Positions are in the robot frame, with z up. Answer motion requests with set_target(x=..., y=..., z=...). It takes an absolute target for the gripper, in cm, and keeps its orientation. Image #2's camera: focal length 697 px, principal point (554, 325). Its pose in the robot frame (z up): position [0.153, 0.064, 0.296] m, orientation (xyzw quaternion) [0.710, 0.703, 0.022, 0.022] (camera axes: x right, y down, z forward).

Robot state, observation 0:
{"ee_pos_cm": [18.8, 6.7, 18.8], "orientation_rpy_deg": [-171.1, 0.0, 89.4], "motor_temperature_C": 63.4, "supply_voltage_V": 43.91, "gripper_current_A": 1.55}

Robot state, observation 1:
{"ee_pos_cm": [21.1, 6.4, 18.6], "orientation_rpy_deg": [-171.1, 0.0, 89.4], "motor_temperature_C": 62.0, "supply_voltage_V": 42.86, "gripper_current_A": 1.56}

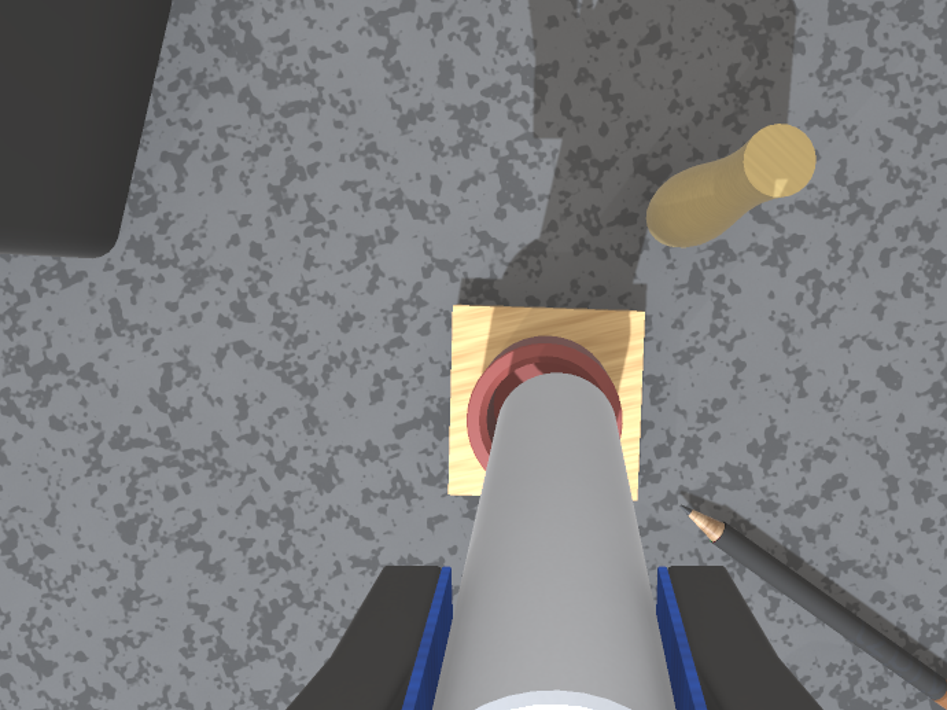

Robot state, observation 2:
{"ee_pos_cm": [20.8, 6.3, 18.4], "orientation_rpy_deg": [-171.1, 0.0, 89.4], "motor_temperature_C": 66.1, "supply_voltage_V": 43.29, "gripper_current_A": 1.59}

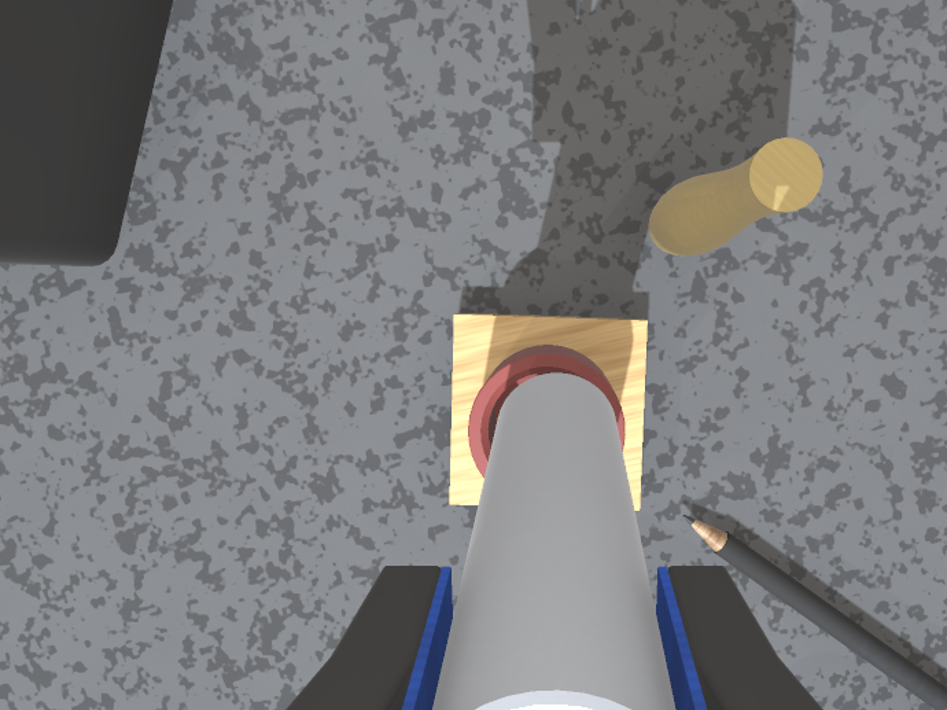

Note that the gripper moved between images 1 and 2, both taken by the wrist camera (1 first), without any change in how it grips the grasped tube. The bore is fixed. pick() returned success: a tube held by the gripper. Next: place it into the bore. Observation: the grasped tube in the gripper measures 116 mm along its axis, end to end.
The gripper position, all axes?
[20.8, 6.3, 18.4]
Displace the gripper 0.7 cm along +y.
set_target(x=20.8, y=7.0, z=18.4)
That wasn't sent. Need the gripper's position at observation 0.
[18.8, 6.7, 18.8]
